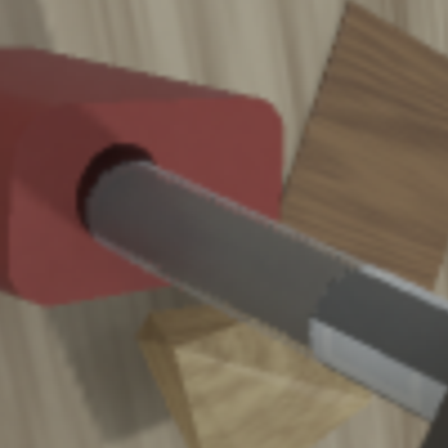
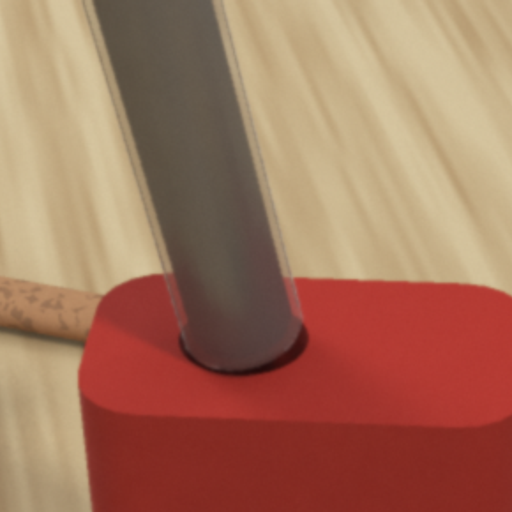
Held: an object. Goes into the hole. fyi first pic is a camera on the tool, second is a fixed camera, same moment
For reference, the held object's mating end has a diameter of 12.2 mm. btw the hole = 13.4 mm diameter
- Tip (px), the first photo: [127, 205]
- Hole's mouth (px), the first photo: [119, 192]
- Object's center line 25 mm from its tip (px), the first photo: [235, 259]
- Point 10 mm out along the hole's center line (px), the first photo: [173, 207]
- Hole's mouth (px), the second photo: [243, 338]
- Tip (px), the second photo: [245, 336]
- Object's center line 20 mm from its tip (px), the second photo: [198, 166]
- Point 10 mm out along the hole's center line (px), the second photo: [239, 253]
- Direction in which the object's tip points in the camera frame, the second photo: [0.19, 0.69, 0.69]
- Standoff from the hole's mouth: 0.001 m
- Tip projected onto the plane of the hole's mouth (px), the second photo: [246, 346]
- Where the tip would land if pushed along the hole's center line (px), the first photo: [121, 203]

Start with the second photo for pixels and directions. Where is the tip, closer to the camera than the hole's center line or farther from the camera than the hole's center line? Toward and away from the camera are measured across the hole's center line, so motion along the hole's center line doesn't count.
Closer

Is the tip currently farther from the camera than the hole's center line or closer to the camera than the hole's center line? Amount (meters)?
0.001 m closer

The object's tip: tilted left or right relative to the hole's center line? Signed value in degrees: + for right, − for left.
11

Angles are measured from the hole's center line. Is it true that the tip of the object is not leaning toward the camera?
Yes

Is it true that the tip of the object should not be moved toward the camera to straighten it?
No
